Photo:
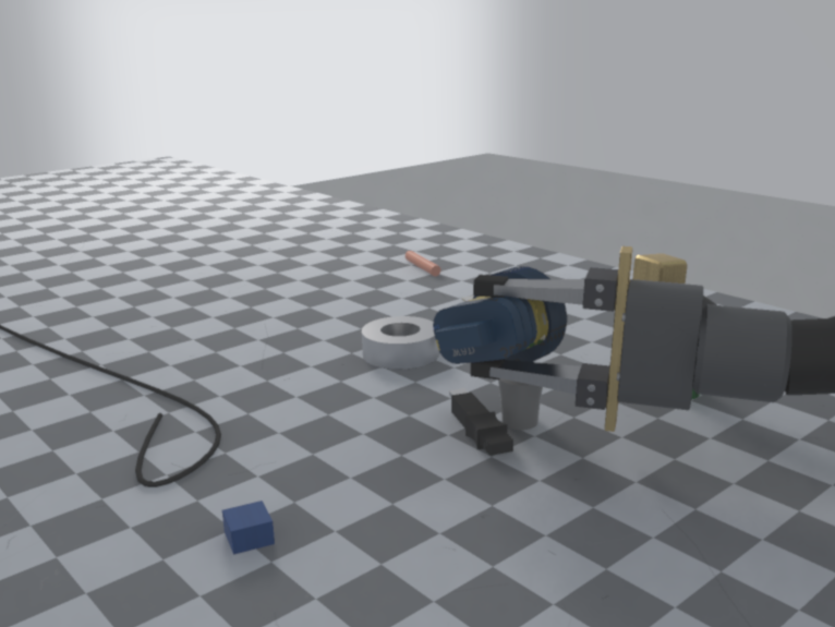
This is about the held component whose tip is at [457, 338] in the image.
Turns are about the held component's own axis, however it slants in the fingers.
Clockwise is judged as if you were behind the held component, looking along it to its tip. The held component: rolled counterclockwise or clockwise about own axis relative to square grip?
clockwise
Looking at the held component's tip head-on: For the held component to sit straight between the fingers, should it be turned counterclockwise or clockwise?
clockwise
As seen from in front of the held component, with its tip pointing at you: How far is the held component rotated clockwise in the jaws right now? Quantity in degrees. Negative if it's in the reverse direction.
-19
